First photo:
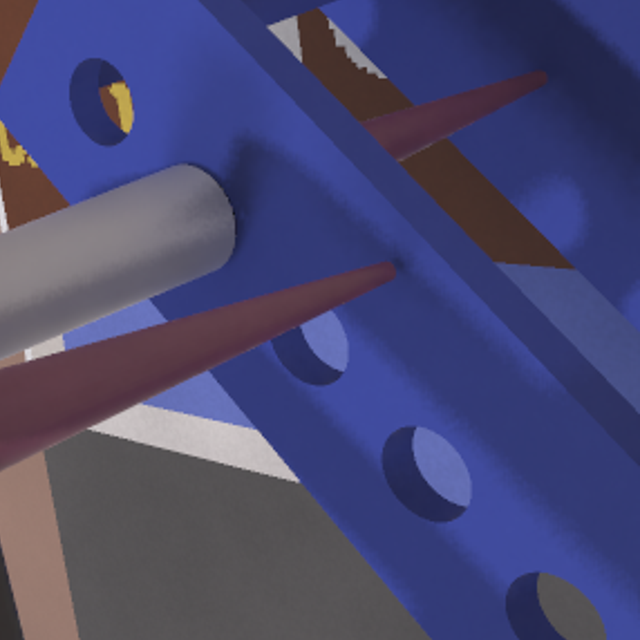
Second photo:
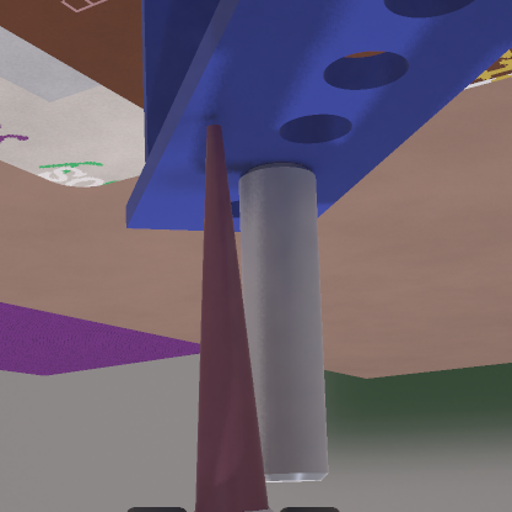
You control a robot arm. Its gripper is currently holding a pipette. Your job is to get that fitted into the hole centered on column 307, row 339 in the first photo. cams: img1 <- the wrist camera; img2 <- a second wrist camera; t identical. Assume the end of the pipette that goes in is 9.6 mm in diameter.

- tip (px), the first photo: (387, 271)
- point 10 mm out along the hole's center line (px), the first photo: (232, 372)
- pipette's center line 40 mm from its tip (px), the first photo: (27, 407)
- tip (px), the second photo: (214, 126)
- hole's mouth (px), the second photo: (315, 129)
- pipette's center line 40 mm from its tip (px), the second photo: (228, 430)
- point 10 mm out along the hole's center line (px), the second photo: (318, 200)
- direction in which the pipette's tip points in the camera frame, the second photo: [-0.04, -1.00, 0.04]
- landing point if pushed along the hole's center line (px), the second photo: (213, 116)
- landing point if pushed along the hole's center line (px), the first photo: (399, 266)
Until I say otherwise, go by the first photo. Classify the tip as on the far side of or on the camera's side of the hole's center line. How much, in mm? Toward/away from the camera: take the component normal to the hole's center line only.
camera's side, 14.9 mm
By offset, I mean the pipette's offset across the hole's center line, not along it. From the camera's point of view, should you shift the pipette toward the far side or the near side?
The far side
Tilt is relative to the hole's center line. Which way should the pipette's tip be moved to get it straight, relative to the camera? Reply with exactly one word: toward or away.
away
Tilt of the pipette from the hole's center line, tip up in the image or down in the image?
down
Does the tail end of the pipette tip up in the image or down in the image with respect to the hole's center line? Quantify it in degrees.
up, 2 degrees
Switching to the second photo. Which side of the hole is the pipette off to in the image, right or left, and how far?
Left, 13.6 mm
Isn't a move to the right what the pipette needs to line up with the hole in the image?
Yes
